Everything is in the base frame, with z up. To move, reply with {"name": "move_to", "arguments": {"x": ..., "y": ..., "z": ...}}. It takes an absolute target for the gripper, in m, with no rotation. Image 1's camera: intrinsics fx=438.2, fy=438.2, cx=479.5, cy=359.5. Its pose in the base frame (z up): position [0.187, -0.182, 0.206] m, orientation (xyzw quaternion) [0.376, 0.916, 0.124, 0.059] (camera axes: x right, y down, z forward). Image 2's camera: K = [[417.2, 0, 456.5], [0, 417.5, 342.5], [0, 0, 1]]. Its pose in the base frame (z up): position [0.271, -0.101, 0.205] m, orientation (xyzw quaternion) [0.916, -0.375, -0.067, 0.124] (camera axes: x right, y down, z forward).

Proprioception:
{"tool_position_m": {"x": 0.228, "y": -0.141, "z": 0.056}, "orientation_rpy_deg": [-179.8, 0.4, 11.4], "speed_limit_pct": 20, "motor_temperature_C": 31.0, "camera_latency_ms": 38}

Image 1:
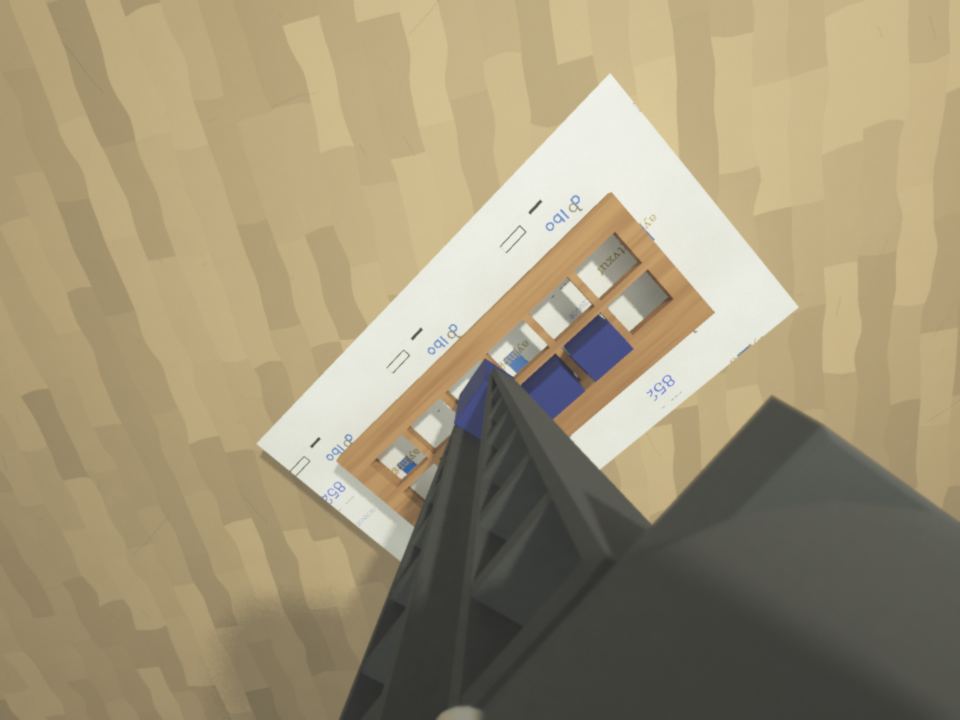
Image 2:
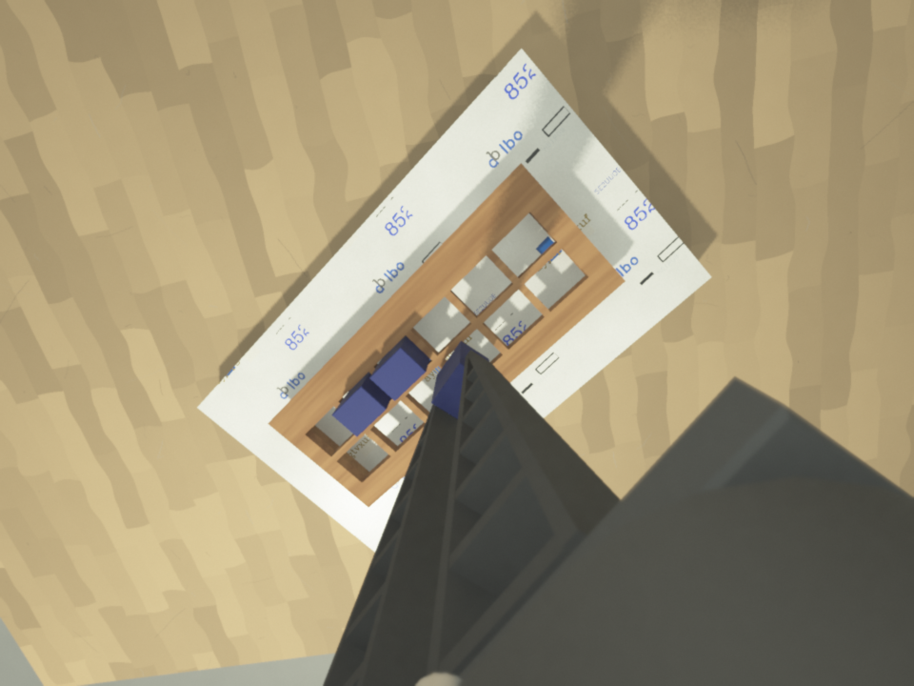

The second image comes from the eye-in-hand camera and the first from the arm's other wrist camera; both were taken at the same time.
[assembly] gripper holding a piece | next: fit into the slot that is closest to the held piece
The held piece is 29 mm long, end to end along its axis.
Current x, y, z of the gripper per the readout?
{"x": 0.228, "y": -0.141, "z": 0.056}
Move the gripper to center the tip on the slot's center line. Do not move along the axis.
{"name": "move_to", "arguments": {"x": 0.233, "y": -0.142, "z": 0.056}}
